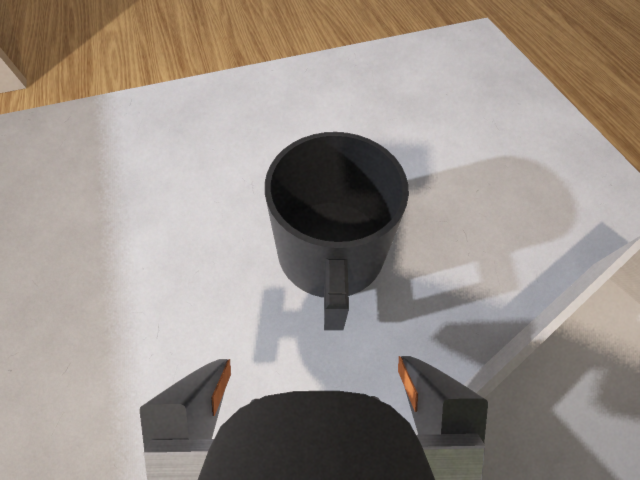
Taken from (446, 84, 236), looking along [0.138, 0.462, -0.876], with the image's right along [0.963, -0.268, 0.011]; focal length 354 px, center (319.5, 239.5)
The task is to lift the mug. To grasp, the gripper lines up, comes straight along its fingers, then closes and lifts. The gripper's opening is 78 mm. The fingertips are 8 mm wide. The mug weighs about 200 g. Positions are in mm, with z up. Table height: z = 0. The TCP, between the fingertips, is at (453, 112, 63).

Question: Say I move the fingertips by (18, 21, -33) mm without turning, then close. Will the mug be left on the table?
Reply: Yes

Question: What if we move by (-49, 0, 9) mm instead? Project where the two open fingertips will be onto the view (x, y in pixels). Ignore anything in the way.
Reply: (110, 395) and (294, 392)

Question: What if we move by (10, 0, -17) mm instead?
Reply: (256, 366) and (408, 364)
